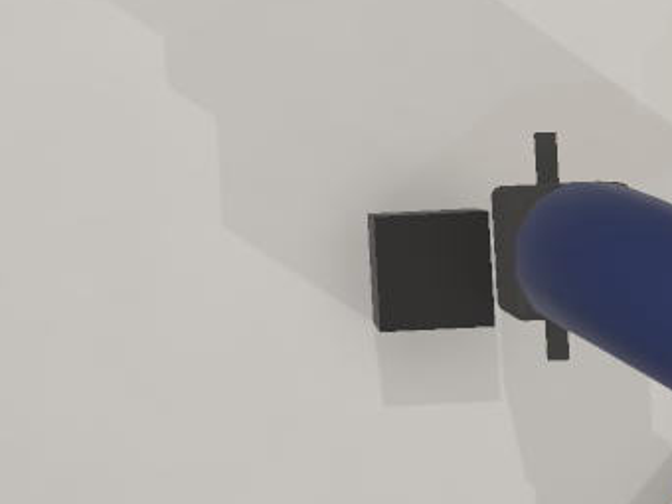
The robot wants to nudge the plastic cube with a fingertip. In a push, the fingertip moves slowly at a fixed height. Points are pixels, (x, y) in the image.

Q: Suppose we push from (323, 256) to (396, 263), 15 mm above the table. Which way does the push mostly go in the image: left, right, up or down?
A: right

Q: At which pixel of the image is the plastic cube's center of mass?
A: (429, 268)

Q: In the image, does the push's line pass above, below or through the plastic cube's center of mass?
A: Through it

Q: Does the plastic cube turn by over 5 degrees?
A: No.
